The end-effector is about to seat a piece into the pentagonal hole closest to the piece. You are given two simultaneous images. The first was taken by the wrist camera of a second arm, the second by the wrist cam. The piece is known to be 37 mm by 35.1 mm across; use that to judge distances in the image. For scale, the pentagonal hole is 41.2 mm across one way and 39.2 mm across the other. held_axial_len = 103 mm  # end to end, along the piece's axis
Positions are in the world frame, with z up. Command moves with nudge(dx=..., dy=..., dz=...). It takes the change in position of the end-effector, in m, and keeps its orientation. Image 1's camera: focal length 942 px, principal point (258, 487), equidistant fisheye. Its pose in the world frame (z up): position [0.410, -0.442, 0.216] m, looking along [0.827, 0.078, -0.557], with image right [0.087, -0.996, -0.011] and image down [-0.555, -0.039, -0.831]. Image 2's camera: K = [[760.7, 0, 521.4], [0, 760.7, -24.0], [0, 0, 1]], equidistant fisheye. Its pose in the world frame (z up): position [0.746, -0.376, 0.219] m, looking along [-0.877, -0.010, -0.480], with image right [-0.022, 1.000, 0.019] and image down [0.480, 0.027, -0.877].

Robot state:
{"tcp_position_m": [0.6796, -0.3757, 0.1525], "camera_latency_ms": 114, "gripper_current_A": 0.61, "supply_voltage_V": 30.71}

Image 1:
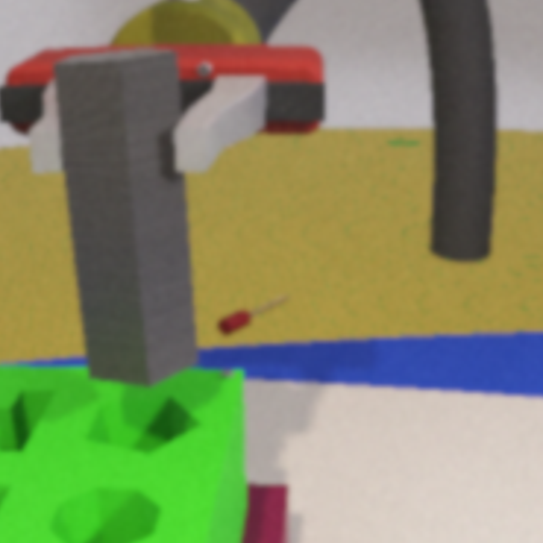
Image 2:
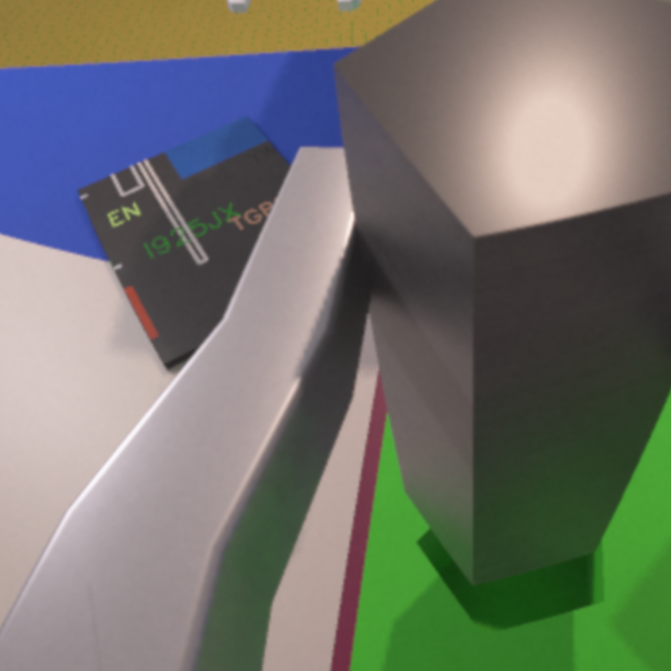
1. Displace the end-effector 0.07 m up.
nudge(dx=0.0000, dy=0.0000, dz=0.0700)

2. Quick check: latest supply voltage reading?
30.71 V
